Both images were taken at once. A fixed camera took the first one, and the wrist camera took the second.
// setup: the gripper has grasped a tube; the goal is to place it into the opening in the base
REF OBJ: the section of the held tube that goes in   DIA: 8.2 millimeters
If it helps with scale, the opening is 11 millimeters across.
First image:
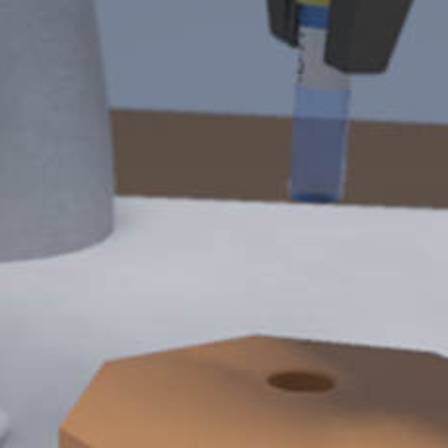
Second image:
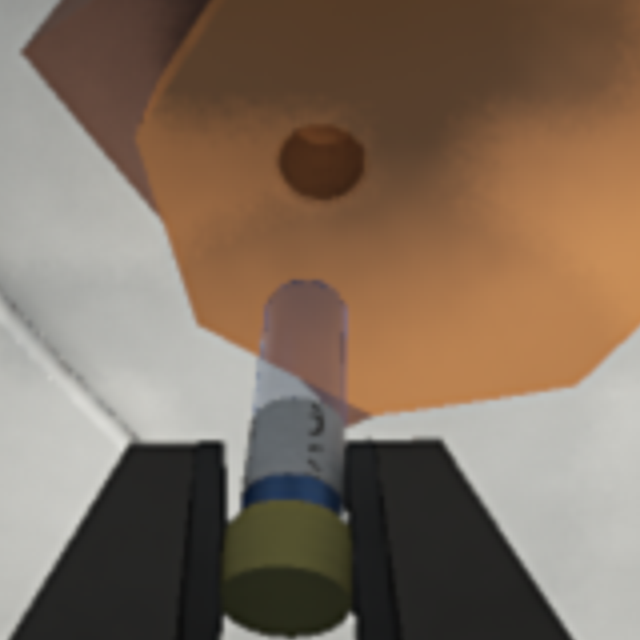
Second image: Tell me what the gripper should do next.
It's lined up and straight, so slide it straight in.
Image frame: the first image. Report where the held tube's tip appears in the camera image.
x=315, y=198
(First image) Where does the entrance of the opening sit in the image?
x=300, y=379
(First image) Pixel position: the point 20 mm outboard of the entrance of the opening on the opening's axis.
x=309, y=259
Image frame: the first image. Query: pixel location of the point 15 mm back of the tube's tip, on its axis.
x=322, y=101
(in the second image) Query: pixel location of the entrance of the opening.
x=321, y=165
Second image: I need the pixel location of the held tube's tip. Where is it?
x=306, y=308
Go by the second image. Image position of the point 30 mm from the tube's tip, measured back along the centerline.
x=288, y=544
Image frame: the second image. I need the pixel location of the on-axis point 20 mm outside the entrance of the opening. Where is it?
x=315, y=257
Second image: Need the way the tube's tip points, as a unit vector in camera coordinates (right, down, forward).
[0.04, -0.45, 0.89]
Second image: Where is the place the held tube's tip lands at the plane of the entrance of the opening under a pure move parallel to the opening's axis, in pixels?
x=317, y=162
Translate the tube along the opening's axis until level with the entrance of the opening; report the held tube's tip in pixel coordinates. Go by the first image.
x=301, y=378
